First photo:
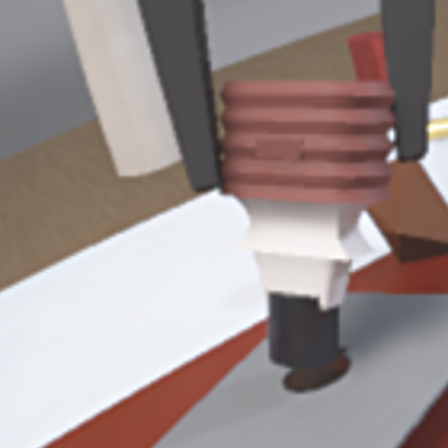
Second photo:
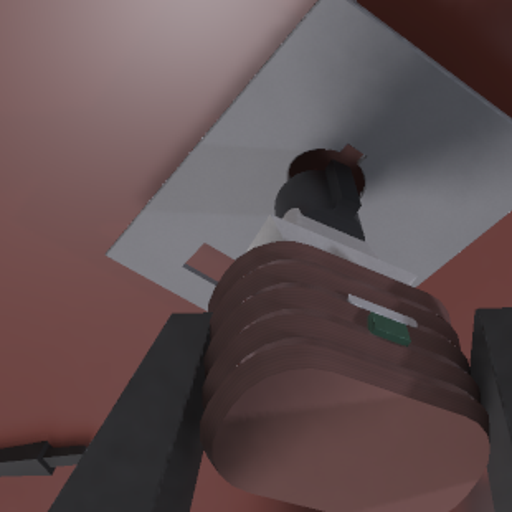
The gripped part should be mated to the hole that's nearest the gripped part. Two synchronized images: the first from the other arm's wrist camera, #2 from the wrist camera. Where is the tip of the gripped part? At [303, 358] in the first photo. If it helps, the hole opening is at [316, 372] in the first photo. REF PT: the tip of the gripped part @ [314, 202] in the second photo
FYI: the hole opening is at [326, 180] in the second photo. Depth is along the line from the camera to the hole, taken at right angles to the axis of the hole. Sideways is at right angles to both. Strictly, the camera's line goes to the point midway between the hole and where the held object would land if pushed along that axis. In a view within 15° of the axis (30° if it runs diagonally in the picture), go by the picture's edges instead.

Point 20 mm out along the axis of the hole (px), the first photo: [293, 305]
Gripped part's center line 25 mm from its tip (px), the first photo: [303, 262]
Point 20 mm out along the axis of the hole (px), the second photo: [308, 241]
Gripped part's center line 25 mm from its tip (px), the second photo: [325, 266]
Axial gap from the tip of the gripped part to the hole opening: 0.0058 m
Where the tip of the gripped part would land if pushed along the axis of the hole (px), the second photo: [319, 186]
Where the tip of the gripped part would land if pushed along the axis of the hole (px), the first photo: [310, 377]
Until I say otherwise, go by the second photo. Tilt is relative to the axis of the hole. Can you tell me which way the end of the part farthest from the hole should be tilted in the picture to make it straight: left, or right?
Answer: Left
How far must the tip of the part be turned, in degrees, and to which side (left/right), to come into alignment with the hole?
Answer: 13.6 degrees, right
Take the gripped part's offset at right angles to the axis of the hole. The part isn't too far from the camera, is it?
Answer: Yes, it is.
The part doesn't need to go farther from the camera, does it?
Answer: No, it doesn't.
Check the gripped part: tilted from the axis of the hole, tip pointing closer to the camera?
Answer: No
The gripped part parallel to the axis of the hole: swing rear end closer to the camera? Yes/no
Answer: No
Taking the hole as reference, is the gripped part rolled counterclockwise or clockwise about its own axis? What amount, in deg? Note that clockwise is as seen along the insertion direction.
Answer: 5.0° counterclockwise
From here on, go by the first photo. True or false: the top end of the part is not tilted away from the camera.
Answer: False
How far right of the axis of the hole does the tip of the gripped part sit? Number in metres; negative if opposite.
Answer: -0.0020
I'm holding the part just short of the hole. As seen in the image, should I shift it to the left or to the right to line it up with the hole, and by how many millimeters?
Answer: To the right, 2.0 mm
